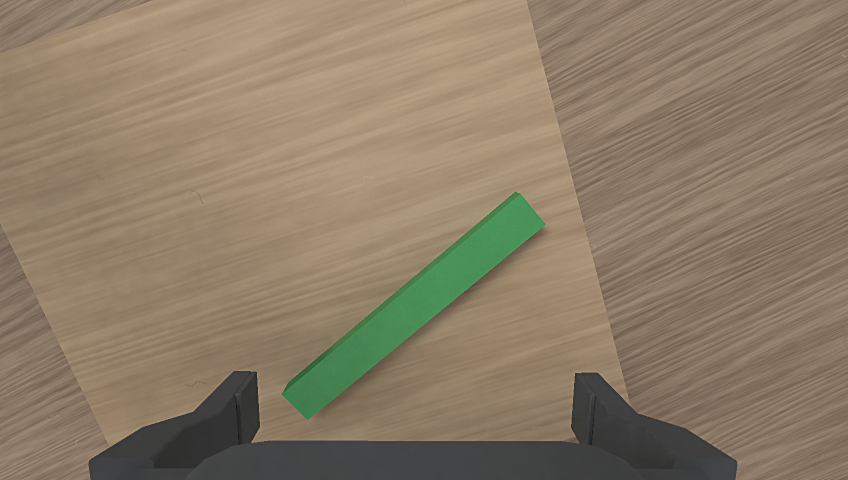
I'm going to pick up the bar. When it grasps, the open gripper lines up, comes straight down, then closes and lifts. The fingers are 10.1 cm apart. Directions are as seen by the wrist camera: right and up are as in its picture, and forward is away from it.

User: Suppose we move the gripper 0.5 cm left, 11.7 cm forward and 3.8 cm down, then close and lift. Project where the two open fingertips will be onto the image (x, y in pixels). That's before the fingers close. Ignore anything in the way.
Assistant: [322, 397] and [500, 398]

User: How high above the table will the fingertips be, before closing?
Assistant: 0.9 cm

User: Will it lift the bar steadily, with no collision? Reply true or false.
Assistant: false

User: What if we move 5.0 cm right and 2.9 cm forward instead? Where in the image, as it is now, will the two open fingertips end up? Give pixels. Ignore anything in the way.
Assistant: [415, 374] and [678, 375]

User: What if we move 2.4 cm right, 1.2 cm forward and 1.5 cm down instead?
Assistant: [340, 431] and [631, 432]

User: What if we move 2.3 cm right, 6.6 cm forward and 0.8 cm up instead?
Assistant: [358, 333] and [578, 334]

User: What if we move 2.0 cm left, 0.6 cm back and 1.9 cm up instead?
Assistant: [186, 343] and [514, 345]
